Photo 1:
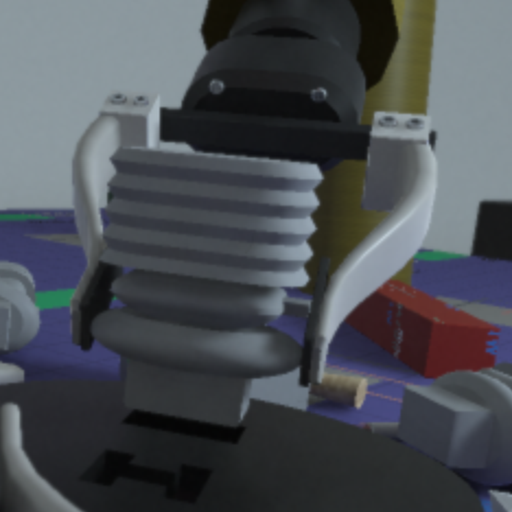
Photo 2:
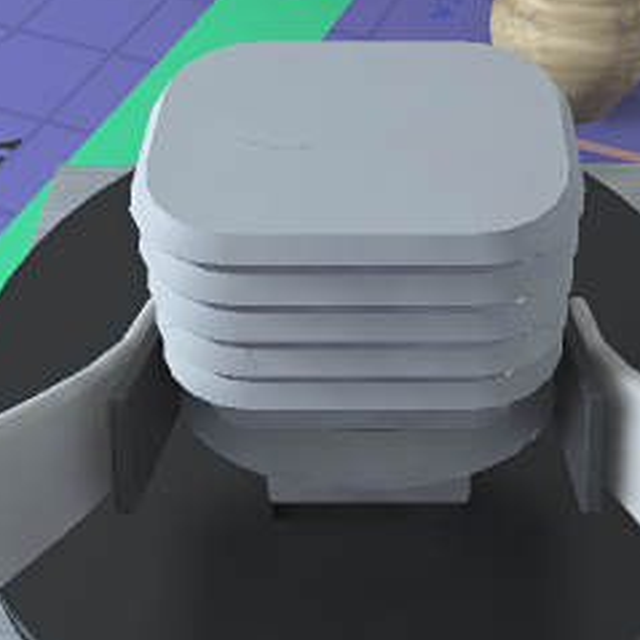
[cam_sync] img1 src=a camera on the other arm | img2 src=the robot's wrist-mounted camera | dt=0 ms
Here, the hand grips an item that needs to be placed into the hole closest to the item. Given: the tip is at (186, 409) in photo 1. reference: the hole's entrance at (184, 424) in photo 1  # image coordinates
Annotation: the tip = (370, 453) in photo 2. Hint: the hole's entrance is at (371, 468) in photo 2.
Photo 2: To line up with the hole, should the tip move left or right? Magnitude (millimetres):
0 mm

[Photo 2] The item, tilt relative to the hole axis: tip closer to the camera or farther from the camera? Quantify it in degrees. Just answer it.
0 degrees
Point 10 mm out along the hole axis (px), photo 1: (188, 389)
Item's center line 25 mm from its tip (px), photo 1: (197, 319)
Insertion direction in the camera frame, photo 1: [-0.09, 0.98, 0.16]
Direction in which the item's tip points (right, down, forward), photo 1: [-0.09, 0.98, 0.16]
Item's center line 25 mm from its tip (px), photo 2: (367, 357)
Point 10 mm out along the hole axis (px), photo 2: (370, 433)
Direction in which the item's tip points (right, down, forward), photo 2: [0.00, 0.74, 0.68]
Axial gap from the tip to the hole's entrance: 4 mm
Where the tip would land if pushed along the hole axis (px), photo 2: (371, 468)
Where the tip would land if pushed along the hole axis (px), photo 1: (184, 424)

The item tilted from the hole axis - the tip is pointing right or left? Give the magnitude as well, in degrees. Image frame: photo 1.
0 degrees

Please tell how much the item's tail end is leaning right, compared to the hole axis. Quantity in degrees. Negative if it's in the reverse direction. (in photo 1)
0
